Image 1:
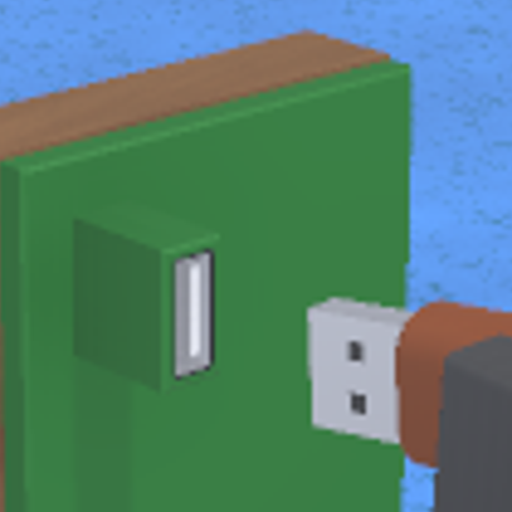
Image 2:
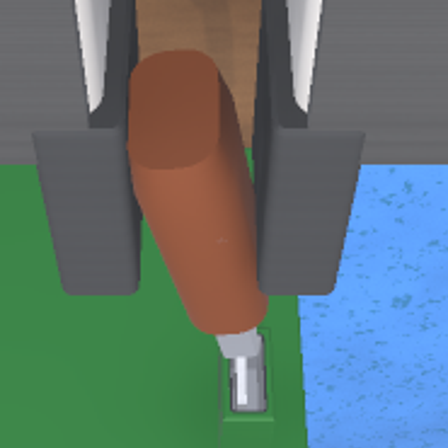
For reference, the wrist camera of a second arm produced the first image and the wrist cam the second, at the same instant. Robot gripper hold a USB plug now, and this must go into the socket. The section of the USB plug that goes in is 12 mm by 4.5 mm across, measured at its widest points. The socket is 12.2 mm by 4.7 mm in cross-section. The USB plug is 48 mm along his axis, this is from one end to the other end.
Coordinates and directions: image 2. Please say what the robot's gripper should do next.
Swing the USB plug's tail end 9.5° right and 5.7° away from the camera, pivoting on its tip. Move the USB plug 2.0 mm right. Then push it straight in.
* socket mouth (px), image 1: (193, 314)
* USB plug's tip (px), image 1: (322, 361)
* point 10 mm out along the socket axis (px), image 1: (260, 341)
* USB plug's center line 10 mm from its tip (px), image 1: (407, 378)
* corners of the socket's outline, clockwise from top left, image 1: (175, 262), (210, 252), (210, 365), (175, 376)
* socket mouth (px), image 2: (247, 372)
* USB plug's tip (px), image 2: (239, 316)
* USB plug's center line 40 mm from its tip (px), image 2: (188, 157)
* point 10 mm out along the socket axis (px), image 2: (251, 342)
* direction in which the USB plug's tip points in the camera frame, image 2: [0.16, 0.44, 0.88]
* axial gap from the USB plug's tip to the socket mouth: 16.8 mm
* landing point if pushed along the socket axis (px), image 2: (234, 368)
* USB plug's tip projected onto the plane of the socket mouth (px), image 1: (207, 315)
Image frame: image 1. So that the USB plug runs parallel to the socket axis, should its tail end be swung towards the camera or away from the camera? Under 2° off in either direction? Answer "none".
towards
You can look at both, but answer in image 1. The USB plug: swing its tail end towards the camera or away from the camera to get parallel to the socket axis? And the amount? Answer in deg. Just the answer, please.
towards, 6.8°
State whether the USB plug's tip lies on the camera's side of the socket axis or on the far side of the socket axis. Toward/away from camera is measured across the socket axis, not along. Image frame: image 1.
far side
